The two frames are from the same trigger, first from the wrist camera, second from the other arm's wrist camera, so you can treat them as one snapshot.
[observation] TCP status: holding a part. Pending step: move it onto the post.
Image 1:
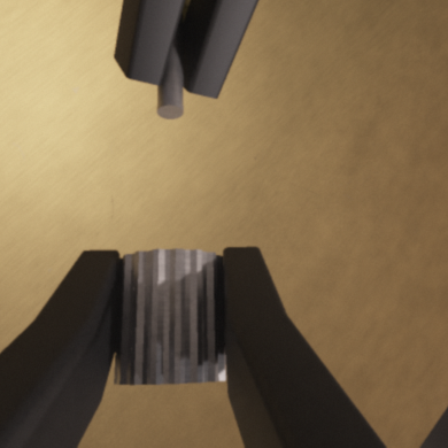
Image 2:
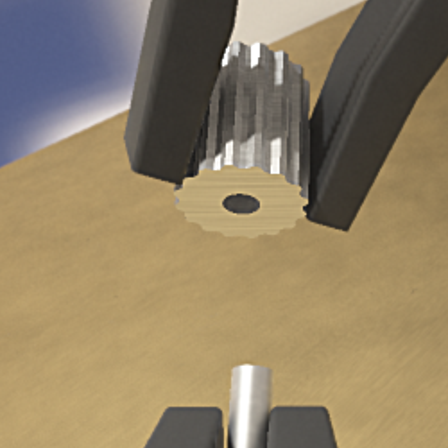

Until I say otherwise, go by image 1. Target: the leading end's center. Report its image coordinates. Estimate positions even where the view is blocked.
[172, 259]
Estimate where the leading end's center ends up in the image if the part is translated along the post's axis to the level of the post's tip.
[173, 134]
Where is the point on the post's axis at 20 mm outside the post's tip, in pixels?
[169, 197]
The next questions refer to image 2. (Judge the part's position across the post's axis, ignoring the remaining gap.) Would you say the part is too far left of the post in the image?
Yes
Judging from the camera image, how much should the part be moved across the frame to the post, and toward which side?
3 mm toward the right
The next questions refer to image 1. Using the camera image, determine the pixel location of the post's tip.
[170, 112]
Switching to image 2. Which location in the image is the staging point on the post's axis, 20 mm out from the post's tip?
[261, 238]
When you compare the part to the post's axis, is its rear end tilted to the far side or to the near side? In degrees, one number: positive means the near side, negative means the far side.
-5
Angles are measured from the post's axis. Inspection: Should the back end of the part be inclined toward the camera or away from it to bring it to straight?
The back end should be inclined 5° toward the camera.
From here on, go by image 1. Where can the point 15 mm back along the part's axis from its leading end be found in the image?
[171, 334]
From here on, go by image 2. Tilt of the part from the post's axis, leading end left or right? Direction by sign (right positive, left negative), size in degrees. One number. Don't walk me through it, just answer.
+1
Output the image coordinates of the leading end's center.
[241, 204]
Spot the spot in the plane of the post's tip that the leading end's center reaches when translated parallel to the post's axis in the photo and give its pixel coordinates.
[227, 386]
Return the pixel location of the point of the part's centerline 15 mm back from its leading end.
[245, 128]
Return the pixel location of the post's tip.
[253, 371]
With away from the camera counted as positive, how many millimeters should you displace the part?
-9 mm
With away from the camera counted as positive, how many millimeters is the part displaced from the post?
9 mm
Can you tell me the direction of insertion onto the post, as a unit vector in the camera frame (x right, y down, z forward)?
[-0.04, 0.94, -0.33]
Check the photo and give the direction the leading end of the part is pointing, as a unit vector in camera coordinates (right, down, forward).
[-0.01, 0.92, -0.40]
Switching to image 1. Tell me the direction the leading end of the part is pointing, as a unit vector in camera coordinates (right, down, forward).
[-0.03, -0.94, 0.35]
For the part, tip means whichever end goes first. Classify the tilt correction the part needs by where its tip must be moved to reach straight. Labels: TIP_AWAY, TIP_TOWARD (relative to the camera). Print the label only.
TIP_AWAY
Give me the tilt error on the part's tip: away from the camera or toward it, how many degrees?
Toward the camera, 5°
